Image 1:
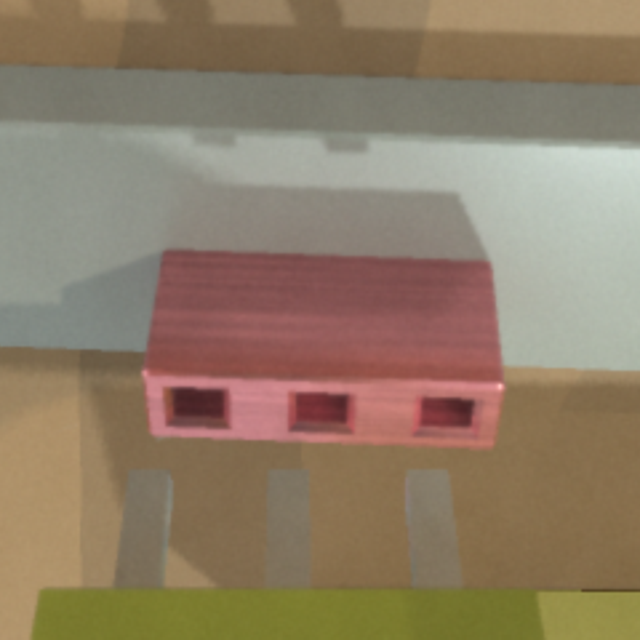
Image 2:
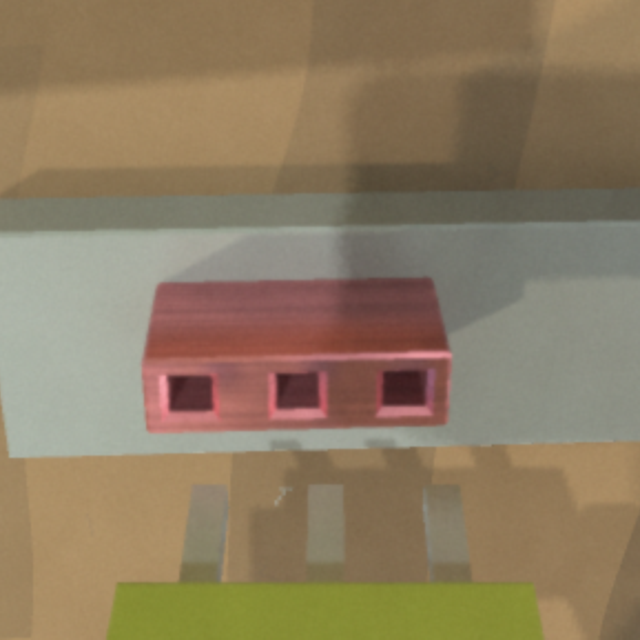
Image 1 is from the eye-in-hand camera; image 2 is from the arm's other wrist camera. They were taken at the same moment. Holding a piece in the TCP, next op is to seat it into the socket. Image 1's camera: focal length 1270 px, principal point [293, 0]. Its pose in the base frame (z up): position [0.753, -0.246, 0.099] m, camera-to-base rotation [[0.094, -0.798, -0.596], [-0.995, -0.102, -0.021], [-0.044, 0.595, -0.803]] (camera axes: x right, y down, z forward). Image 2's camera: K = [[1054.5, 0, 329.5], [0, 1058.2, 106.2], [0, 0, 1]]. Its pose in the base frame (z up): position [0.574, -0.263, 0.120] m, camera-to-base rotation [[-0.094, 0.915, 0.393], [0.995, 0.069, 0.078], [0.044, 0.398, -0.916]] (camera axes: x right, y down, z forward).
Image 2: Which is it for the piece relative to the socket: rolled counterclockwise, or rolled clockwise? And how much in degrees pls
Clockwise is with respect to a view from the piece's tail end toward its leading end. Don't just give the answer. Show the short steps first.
Across its leading end, its midline runs from [193, 496] to [458, 496]
Matched to the socket, that would run from [193, 495] to [458, 496]
So it's rolled about 0°
So: 0°
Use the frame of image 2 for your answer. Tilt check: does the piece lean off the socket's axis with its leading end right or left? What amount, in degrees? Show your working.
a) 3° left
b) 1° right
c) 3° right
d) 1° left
Leading end at [325, 496]
10 mm back along its center line: [325, 582]
If it were straight, that would be at [330, 573]
The difference has a component of 4.9 px left
At about 10.47 px/mm, that's 4.9 / 10.47 = 0.5 mm
Its tail end leans asin(0.5 / 10) = 3° that way, so its leading end points right
So: c
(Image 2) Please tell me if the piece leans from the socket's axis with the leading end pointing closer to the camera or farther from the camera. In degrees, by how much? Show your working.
If it were straight, the piece would be seen about 44° from end-on
It's seen about 50° from end-on
Its tail end leans 50 - 44 = 6° farther from the camera, so its leading end points closer to the camera
So: Closer, 6°
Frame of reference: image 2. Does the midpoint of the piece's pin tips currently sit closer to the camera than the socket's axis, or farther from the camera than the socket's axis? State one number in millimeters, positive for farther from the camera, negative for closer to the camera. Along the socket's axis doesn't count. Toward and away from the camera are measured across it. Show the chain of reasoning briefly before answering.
Image 2: leading end at [325, 496], socket at [297, 395]
Image 1: leading end at [288, 483], socket at [321, 413]
Let g be the gap along the axis, d the offset away from image 2's camera, and s the offset to the right in image 2
s ≈ 2.6 mm
In image 2 it looks 10.2 mm out along the axis: 0.63 g + 0.78 d - 0.01 s = 10.2
In image 1 it looks 6.0 mm out along the axis: 0.81 g - 0.58 d + 0.02 s = 6.0
Solving: g = 10.6 mm, d = 4.5 mm
So: 4.5
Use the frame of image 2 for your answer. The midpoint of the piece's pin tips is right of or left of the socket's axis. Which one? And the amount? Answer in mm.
Right, 2.6 mm
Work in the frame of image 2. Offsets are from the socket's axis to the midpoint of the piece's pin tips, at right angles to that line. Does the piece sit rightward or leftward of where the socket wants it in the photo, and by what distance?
Rightward, 2.6 mm
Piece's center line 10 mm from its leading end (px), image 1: [288, 587]
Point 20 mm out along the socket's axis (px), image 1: [315, 618]
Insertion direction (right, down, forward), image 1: [0.04, -0.59, 0.80]
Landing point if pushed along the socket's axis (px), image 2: [322, 427]
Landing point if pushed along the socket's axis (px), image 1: [293, 382]
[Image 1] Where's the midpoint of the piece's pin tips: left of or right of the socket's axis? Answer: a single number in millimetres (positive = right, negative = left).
-2.8
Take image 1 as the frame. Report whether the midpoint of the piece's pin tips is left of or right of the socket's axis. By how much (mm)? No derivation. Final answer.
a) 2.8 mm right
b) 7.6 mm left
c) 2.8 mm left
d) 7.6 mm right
c
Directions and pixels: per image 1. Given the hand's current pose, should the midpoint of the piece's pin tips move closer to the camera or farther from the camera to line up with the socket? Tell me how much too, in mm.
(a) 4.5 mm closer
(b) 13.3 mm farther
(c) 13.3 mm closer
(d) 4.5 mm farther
d
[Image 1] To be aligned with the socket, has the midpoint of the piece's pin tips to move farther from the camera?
Yes
